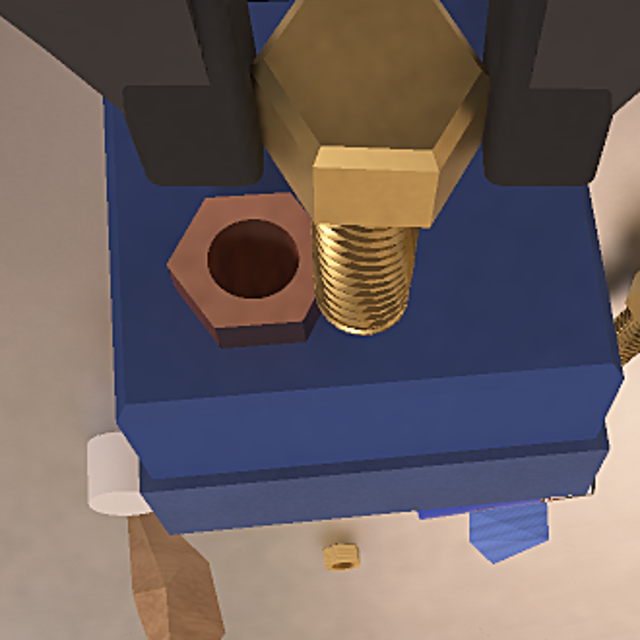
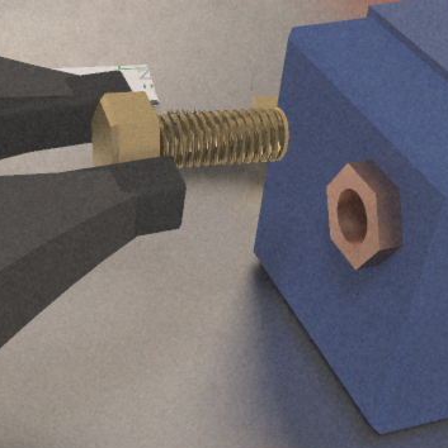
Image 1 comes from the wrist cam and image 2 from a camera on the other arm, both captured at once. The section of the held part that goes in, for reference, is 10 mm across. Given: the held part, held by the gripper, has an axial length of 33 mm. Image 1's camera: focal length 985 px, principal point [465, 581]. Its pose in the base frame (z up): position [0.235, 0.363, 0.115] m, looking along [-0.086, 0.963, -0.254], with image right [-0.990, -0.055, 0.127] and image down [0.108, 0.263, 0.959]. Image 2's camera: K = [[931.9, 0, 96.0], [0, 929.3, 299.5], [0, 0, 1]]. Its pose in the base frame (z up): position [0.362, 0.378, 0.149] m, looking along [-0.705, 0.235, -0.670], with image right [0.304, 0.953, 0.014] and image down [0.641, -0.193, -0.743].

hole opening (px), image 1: [253, 258]
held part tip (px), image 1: [361, 294]
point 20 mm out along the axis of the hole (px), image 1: [225, 140]
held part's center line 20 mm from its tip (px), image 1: [368, 177]
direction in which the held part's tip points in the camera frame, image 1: [-0.13, 0.21, 0.97]
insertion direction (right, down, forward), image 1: [-0.07, 0.26, 0.96]
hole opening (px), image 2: [351, 217]
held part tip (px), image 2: [278, 133]
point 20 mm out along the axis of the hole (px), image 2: [252, 235]
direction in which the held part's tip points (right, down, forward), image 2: [0.97, -0.11, 0.22]
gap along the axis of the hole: 11.3 mm
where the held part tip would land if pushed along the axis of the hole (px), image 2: [334, 124]
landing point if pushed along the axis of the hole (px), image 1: [365, 347]
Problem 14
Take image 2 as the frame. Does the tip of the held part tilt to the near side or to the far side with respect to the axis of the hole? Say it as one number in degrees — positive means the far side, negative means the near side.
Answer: 0
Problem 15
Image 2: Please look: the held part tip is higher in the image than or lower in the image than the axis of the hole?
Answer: higher
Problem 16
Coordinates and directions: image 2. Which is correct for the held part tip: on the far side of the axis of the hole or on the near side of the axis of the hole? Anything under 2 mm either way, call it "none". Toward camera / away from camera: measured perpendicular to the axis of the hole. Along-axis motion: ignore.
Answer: none
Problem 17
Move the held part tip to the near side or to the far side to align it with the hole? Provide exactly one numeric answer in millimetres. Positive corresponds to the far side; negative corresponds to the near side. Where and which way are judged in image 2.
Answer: -1.5
